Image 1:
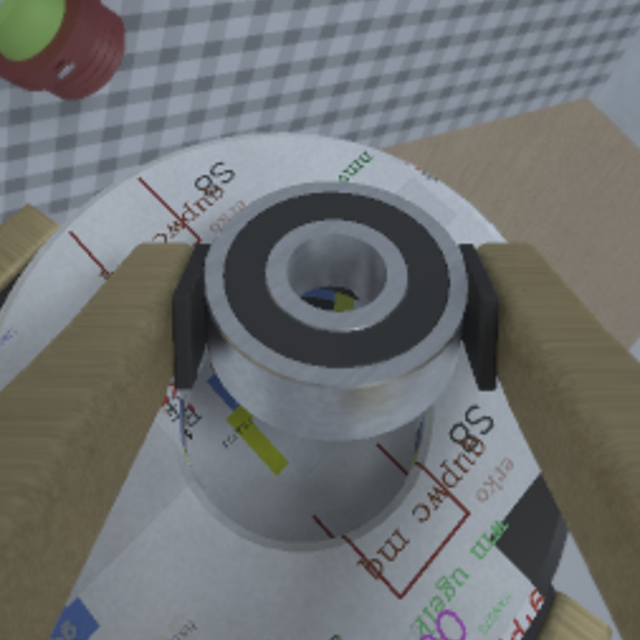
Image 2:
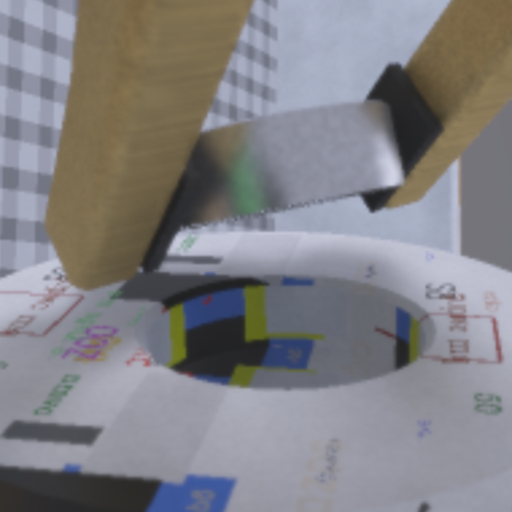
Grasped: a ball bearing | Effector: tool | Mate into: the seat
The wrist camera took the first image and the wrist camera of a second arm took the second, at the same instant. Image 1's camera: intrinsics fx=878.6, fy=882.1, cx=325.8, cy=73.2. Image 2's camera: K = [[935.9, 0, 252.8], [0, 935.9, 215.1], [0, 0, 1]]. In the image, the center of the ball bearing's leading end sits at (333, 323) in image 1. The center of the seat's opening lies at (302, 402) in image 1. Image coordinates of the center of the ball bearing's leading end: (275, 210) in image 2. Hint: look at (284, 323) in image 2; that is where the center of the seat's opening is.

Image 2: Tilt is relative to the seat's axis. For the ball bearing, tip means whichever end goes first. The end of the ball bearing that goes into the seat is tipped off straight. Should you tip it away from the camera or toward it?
away

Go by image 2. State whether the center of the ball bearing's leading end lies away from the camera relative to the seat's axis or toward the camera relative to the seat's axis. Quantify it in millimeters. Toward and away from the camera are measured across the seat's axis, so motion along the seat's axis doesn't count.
Away, 8.1 mm

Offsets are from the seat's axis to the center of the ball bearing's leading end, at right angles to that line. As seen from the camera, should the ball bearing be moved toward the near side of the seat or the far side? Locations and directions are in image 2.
near

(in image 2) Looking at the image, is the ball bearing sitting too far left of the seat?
Yes

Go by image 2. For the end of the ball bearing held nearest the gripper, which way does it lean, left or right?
left

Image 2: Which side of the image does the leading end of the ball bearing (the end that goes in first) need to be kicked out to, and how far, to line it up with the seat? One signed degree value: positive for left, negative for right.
11°
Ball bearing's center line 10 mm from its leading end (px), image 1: (336, 273)
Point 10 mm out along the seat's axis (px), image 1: (303, 383)
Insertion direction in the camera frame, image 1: [-0.04, 0.57, 0.82]
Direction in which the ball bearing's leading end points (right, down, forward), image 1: [-0.04, 0.81, 0.59]
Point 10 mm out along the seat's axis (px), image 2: (284, 247)
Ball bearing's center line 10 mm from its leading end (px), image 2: (260, 135)
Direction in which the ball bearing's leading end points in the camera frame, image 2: [0.20, 0.98, -0.02]
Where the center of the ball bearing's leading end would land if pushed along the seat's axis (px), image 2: (276, 300)
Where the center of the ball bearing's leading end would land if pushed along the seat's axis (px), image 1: (329, 352)
